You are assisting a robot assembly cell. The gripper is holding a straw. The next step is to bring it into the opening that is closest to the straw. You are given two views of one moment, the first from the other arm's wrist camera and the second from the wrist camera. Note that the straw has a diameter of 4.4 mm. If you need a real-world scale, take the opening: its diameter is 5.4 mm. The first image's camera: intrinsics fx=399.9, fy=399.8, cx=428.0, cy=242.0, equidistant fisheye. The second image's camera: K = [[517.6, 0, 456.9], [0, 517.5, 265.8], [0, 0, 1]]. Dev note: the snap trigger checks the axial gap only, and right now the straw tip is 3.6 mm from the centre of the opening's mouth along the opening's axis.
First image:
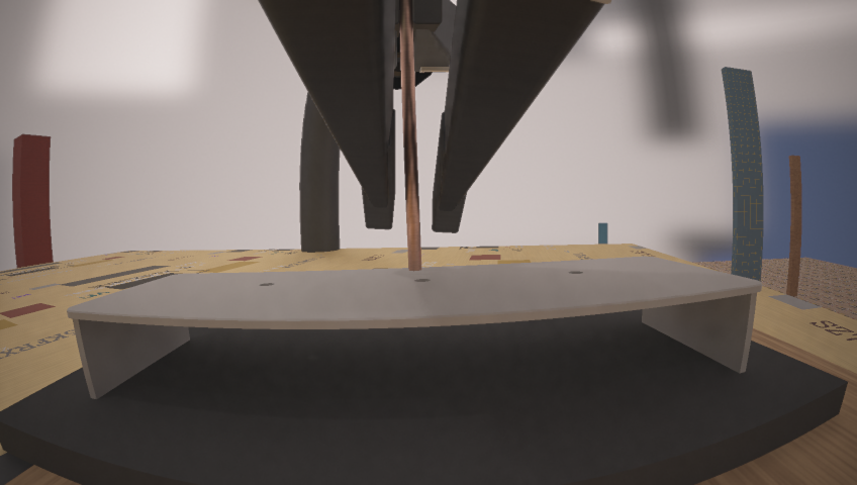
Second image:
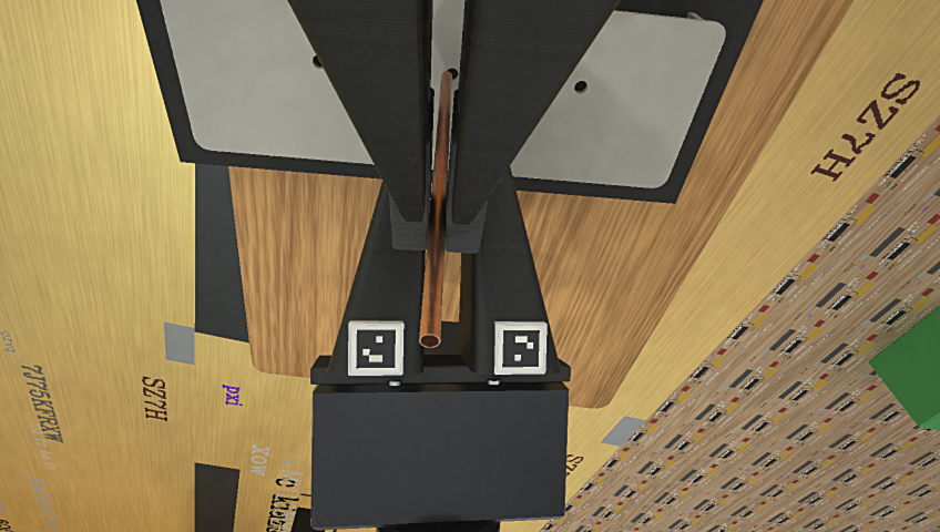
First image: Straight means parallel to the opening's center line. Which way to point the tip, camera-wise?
Toward the camera.

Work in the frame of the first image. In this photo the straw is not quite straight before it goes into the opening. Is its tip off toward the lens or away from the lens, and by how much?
Away from the lens, 3°

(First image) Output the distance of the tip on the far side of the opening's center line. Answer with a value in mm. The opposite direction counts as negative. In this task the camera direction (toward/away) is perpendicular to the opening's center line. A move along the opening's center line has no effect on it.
+0.3

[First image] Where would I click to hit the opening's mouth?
(422, 280)

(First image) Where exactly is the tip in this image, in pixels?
(415, 269)

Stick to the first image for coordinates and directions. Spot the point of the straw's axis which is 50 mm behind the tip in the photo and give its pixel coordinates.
(409, 115)

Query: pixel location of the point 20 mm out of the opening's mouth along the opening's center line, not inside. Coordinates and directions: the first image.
(420, 219)

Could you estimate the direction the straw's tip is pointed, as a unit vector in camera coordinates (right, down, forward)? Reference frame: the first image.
[0.04, 0.99, 0.14]

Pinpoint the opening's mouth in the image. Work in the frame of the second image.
(452, 74)

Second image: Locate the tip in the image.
(446, 76)

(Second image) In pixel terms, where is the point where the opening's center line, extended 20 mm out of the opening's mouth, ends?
(451, 93)

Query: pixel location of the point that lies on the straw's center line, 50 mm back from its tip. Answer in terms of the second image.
(442, 138)

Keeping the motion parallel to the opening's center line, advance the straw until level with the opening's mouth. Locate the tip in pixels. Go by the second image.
(446, 73)

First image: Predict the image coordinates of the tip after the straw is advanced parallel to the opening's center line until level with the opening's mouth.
(415, 280)
